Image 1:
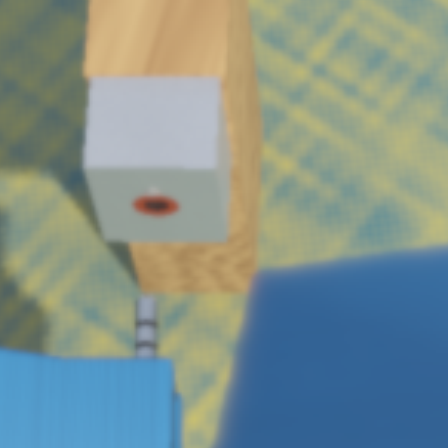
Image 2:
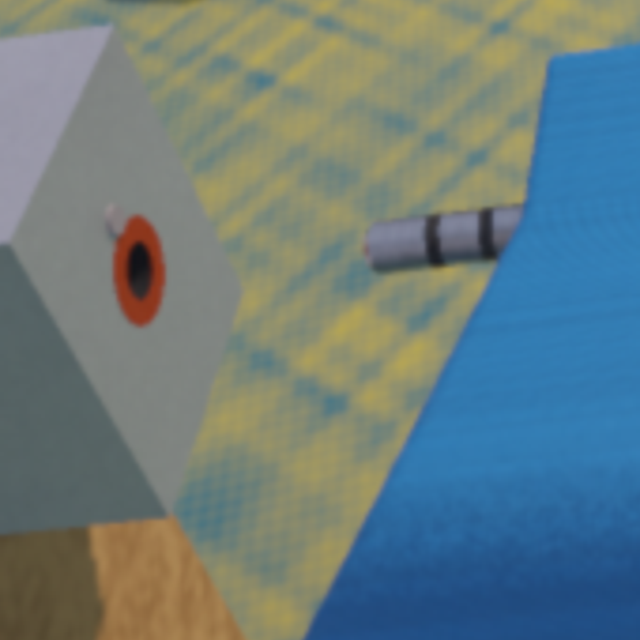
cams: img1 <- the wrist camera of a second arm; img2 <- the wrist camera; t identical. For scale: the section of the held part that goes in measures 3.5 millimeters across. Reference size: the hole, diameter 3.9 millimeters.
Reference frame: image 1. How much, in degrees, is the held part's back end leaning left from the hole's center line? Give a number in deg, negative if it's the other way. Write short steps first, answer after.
Tip at x=147, y=298
10 mm back along its center line: x=145, y=359
If it were straight, that would be at x=143, y=358
The difference has a component of 2.6 px right
At about 6.64 px/mm, that's 2.6 / 6.64 = 0.4 mm
Its back end leans asin(0.4 / 10) = 2° that way, so its tip points left
Answer: -2
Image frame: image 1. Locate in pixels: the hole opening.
x=156, y=205
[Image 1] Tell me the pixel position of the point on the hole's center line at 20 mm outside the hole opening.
x=148, y=321
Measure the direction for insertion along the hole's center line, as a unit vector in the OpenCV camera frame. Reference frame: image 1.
[-0.01, -0.90, 0.43]
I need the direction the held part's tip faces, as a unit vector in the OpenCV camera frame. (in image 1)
[-0.05, -0.91, 0.41]
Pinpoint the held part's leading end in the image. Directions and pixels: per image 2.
x=369, y=249
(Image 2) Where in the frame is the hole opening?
x=139, y=270
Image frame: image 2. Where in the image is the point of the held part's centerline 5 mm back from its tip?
x=443, y=240
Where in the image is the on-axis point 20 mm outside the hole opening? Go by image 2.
x=427, y=237
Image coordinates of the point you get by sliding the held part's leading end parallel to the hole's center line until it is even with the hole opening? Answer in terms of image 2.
x=137, y=276
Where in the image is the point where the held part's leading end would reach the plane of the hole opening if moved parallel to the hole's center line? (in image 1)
x=152, y=205
